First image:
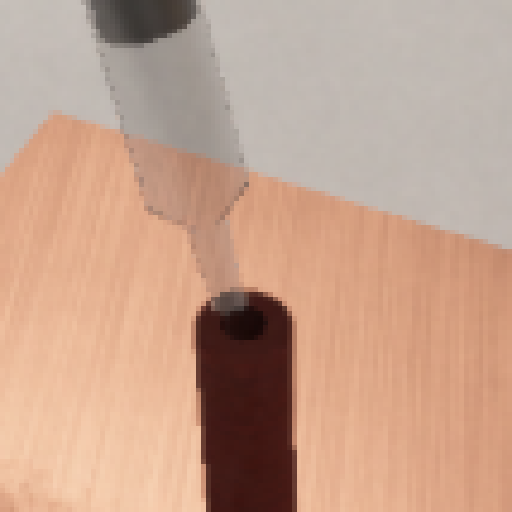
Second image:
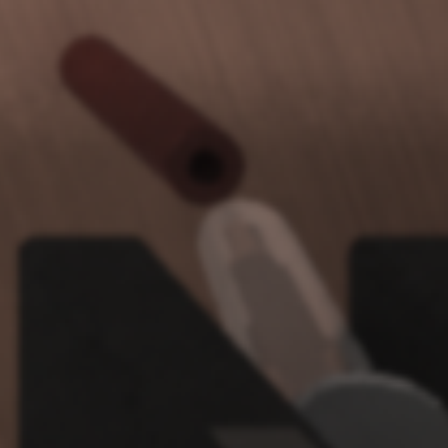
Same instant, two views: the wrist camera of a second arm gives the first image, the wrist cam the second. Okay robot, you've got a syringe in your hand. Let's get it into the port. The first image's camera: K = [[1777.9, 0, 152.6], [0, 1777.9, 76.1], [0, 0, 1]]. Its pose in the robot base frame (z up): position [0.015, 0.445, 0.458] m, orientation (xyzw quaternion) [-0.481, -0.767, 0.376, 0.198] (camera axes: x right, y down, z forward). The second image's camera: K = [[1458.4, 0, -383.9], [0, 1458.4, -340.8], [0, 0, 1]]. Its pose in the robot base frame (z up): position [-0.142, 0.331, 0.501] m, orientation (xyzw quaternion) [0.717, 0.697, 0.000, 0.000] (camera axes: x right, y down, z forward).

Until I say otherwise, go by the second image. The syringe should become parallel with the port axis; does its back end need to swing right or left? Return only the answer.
right

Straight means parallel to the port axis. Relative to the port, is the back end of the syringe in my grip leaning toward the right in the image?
No

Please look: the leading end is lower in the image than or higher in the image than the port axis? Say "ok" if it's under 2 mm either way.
lower

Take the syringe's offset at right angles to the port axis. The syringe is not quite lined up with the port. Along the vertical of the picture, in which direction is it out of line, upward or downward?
Downward

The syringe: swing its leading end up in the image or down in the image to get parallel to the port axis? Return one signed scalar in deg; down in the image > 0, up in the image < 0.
-5.9
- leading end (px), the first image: (229, 302)
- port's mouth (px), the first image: (243, 323)
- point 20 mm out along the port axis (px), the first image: (237, 161)
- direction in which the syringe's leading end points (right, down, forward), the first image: [0.25, 0.87, 0.43]
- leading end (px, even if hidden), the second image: (233, 217)
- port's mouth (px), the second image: (206, 167)
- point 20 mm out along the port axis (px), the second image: (288, 237)
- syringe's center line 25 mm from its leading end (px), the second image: (266, 288)
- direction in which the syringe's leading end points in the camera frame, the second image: [0.28, 0.10, 0.95]
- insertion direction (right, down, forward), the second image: [0.00, 0.00, 1.00]
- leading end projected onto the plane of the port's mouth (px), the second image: (210, 196)
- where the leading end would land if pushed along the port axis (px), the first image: (231, 349)
